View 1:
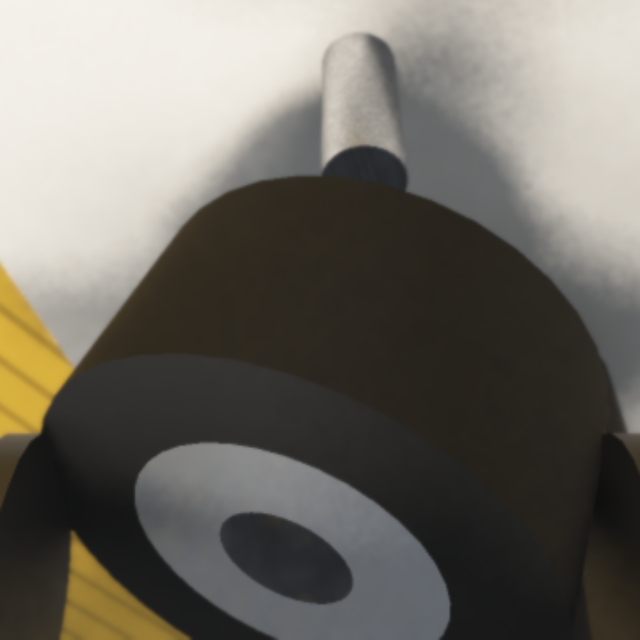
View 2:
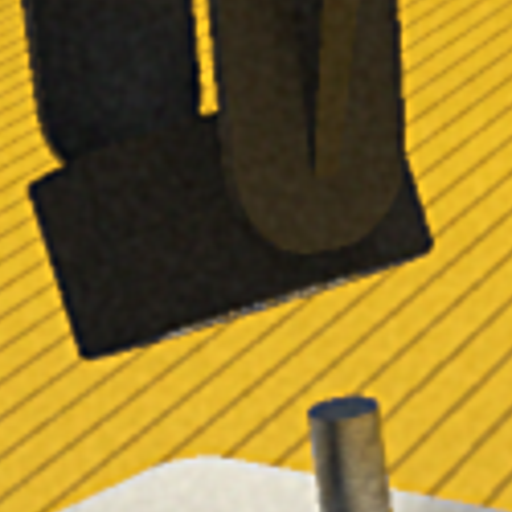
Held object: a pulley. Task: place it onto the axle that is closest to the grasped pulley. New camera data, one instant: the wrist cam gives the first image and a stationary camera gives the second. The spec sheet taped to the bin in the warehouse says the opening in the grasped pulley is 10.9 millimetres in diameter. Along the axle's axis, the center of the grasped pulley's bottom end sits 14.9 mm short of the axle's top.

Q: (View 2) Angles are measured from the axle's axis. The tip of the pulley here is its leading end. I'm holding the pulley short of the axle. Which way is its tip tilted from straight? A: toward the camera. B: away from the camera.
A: A
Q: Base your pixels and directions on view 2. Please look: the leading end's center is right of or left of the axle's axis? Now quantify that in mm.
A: Left, 8.1 mm
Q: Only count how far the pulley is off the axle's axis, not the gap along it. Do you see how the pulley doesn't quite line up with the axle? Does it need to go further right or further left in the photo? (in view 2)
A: It needs to go further right.
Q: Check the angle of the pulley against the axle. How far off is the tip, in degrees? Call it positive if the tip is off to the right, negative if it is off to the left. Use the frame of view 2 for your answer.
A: +9.8°
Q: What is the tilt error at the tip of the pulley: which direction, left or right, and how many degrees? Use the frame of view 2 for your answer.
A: Right, 9.8°
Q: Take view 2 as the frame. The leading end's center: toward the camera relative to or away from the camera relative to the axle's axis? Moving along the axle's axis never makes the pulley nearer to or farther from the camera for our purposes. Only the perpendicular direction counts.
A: Toward
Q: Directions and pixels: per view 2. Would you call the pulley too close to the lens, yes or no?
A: Yes
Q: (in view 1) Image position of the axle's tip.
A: (364, 181)
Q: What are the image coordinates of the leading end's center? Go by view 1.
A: (371, 360)
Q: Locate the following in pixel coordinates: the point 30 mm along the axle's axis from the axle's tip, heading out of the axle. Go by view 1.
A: (377, 427)
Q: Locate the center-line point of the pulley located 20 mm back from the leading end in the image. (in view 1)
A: (290, 547)
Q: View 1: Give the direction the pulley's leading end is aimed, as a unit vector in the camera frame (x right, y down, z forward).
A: [0.35, -0.57, 0.74]
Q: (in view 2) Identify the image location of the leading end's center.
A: (258, 307)
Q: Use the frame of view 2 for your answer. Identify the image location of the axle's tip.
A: (342, 408)
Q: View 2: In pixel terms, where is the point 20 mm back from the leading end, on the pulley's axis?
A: (206, 140)
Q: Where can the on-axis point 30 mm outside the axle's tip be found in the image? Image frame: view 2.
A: (311, 160)
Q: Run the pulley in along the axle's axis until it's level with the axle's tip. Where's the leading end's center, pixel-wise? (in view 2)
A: (275, 430)
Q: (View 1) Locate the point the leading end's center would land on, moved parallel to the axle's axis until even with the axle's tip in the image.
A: (365, 253)
